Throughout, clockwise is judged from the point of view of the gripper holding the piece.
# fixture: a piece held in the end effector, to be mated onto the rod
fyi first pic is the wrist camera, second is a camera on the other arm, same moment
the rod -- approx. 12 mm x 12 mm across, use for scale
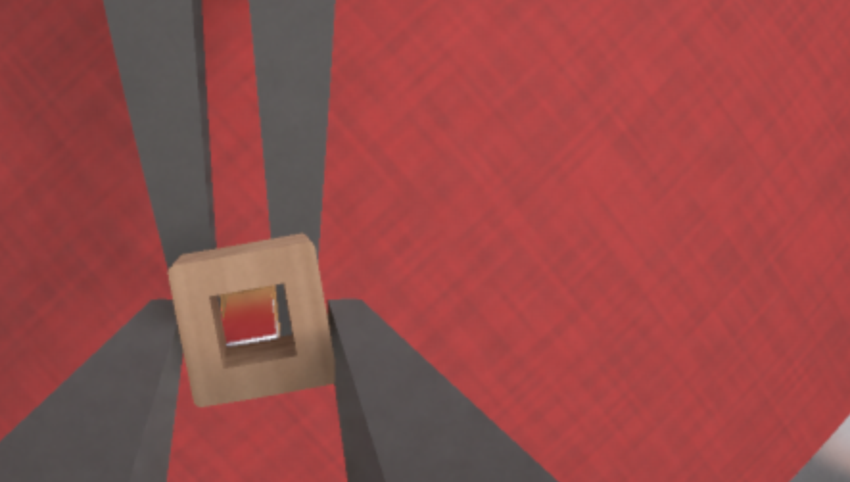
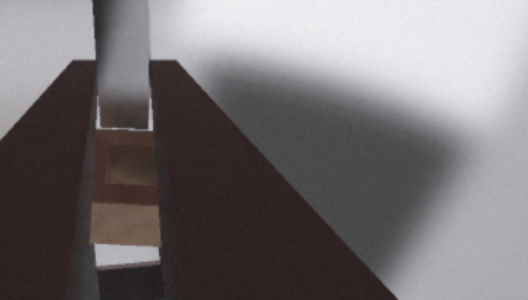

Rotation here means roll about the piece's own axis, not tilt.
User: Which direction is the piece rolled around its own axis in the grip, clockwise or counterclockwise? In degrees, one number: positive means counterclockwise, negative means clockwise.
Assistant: 10
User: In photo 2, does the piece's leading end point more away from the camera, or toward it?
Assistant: Toward
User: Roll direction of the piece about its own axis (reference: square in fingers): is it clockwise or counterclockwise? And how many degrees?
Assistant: Counterclockwise, 10°
